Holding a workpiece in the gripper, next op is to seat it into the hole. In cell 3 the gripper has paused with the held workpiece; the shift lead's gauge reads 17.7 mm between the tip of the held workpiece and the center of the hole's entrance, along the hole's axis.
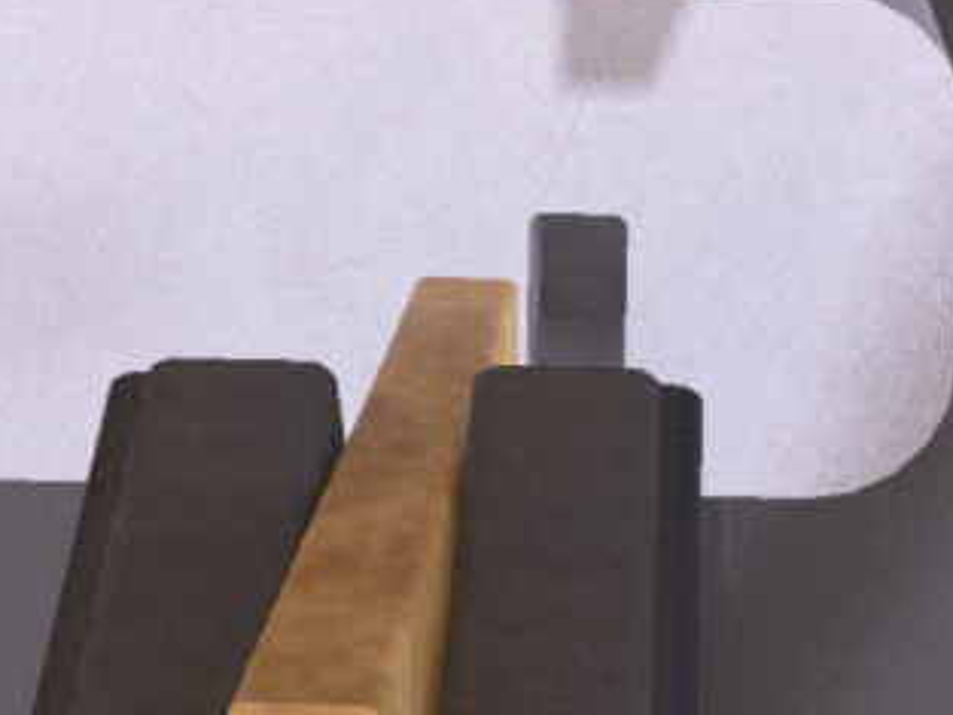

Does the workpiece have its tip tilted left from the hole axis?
No
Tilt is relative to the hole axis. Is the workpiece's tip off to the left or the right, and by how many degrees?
The right, 2°
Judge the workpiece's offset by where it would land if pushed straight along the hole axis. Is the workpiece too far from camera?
No
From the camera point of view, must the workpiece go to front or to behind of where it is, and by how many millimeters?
To behind, 1.1 mm
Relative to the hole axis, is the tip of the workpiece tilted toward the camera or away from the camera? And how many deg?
Away, 1°
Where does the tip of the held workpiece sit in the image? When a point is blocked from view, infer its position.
(466, 371)
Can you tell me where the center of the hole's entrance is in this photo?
(576, 303)
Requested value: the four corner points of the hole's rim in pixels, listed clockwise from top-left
(528, 212), (628, 214), (624, 393), (525, 391)
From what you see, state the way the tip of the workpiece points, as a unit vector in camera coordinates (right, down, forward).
[0.02, -0.14, 0.99]
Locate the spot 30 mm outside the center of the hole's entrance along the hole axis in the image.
(548, 492)
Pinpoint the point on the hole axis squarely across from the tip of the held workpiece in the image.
(561, 405)
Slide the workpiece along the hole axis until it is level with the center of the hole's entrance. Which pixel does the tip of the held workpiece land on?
(491, 272)
